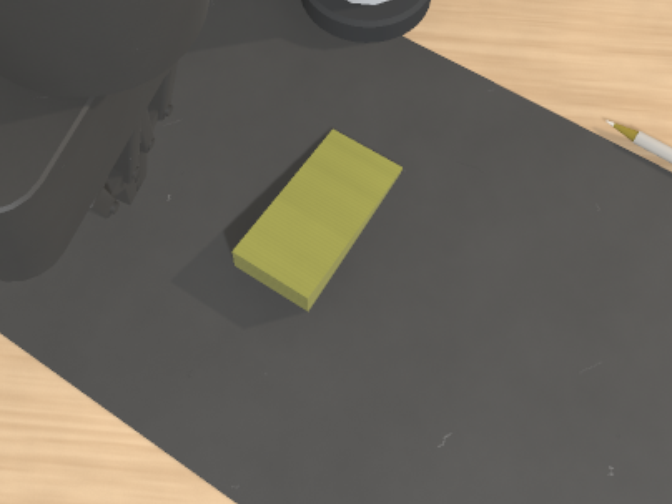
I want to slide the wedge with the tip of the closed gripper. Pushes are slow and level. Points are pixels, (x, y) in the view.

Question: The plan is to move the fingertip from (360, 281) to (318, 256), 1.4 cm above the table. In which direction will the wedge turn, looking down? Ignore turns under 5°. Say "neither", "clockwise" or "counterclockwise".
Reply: clockwise
